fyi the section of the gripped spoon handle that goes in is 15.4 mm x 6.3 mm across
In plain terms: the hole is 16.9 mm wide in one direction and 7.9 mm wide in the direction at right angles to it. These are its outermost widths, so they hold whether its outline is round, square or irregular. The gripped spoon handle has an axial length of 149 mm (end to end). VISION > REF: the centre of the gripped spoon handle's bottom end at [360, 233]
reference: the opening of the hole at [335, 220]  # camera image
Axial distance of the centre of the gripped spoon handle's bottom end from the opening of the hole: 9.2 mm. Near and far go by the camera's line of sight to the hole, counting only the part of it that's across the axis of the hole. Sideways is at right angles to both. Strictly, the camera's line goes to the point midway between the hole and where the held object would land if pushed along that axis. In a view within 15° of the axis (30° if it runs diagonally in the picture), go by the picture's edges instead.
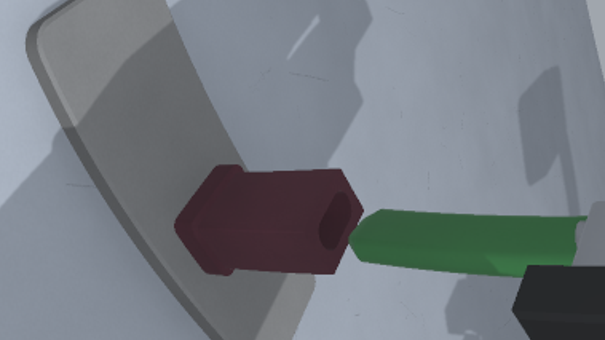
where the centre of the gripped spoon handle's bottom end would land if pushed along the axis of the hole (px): [328, 233]
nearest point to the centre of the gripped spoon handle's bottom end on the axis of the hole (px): [367, 219]
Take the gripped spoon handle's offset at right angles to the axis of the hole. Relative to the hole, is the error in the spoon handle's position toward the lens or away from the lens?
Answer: Toward the lens
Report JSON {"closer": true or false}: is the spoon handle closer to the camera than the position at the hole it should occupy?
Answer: {"closer": true}
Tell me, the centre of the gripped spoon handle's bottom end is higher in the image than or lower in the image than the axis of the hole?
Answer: lower
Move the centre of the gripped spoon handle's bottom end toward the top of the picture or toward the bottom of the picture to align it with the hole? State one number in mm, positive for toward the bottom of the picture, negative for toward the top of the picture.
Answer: -3.0
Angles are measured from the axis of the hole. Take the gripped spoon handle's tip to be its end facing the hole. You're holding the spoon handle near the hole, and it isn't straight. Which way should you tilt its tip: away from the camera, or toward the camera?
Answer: toward
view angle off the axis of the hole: 53.7°
